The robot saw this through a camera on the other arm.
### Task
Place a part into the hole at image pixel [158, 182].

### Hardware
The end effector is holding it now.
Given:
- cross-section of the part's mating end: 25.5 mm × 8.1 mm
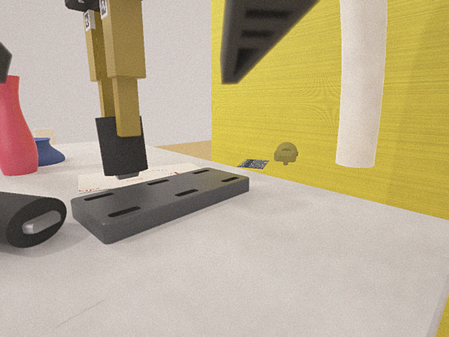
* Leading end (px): (128, 177)
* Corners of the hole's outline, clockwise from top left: (145, 183), (166, 179), (170, 180), (150, 185)
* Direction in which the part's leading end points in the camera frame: [0.07, 0.98, 0.19]
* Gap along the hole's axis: 4.1 mm
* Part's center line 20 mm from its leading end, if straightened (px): (126, 159)
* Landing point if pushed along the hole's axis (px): (128, 181)
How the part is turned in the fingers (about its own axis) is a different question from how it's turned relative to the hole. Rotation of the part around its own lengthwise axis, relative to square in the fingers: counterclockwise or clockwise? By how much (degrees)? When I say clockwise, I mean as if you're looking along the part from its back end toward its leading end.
0°
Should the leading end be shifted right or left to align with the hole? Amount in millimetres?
Right, 31.3 mm
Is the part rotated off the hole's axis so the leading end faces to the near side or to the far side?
Near side
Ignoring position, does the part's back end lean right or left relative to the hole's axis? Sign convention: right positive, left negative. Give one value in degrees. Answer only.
-3
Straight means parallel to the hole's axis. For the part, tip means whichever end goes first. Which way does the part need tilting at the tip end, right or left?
Left
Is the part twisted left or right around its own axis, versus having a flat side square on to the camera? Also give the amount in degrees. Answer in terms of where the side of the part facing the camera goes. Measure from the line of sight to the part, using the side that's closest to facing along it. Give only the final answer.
Right, 19°
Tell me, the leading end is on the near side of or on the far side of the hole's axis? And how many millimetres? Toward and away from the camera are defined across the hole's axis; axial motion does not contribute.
Can't tell exactly from this view: probably between 1.0 mm to the far side and 17.0 mm to the far side. A closer look or another angle would help.
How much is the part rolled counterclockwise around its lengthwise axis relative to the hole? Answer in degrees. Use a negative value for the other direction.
-6
